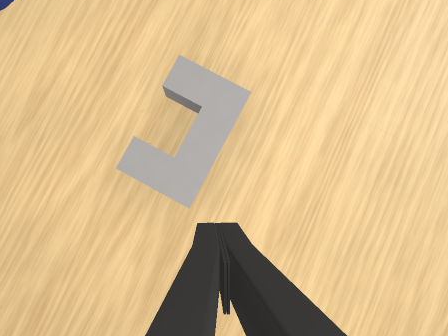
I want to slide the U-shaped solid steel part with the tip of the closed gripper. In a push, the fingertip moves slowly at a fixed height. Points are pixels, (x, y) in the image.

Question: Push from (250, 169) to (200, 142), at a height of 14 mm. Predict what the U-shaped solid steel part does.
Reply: It slides along with almost no turn.
